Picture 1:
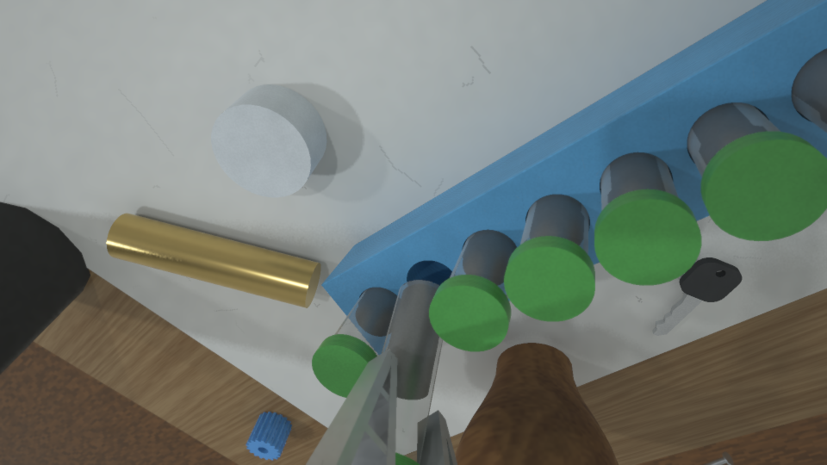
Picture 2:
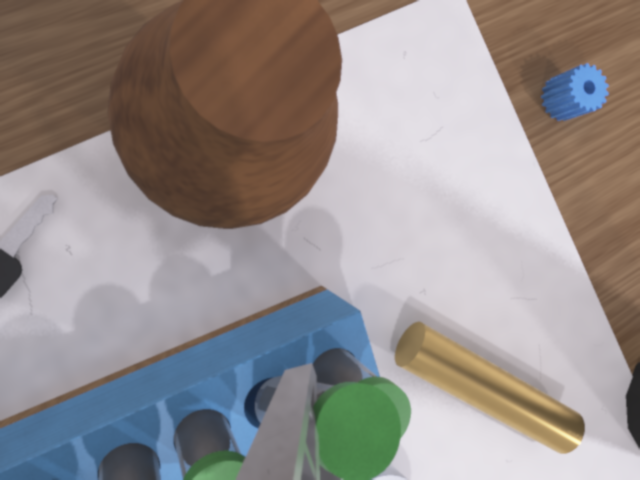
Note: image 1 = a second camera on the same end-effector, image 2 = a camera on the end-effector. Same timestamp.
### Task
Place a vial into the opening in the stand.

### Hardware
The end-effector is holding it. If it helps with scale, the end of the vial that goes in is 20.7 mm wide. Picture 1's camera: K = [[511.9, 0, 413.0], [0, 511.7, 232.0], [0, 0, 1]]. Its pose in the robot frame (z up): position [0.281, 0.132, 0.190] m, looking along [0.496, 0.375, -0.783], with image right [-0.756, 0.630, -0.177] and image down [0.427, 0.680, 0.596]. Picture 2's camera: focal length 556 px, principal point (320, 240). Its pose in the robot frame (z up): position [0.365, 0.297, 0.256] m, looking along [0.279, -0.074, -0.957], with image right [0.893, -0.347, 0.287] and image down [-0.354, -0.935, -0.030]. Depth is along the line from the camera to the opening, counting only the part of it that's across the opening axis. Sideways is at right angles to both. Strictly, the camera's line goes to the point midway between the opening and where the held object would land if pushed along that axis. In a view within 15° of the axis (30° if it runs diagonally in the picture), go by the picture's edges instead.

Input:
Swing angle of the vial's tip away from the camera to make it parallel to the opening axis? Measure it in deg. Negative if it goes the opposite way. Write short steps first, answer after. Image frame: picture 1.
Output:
If it were straight, the vial would be seen about 38° from end-on
It's seen about 54° from end-on
Its rear end leans 54 - 38 = 16° farther from the camera, so its tip points closer to the camera
=> 16
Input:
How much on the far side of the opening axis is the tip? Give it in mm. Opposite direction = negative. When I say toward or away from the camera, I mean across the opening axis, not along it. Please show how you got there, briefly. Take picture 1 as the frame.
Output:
Picture 1: tip at (424, 295), opening at (432, 283)
Picture 2: tip at (280, 403), opening at (271, 403)
Let g be the gap along the axis, d the offset away from picture 1's camera, and s the offset to the right in picture 1
s ≈ -0.6 mm
In picture 1 it looks 5.3 mm out along the axis: 0.6 g + 0.8 d = 5.3
In picture 2 it looks 2.0 mm out along the axis: 0.49 g - 0.31 d - 0.81 s = 2.0
Solving: g = 4.9 mm, d = 2.9 mm
=> 2.9
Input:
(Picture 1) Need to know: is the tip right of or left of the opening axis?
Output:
left
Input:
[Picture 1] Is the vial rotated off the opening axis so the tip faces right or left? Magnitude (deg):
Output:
11 deg left
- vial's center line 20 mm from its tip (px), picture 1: (414, 337)
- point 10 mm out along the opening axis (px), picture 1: (425, 297)
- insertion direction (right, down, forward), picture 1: [0.30, -0.45, 0.84]
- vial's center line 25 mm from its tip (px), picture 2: (301, 411)
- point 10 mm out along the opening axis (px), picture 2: (278, 415)
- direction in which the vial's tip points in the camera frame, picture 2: [-0.35, 0.17, 0.92]
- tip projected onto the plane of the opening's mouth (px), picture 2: (276, 398)
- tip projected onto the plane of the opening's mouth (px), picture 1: (428, 288)
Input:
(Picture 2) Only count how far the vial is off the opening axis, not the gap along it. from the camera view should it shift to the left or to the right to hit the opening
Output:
to the left
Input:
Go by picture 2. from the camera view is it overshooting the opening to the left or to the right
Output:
to the right
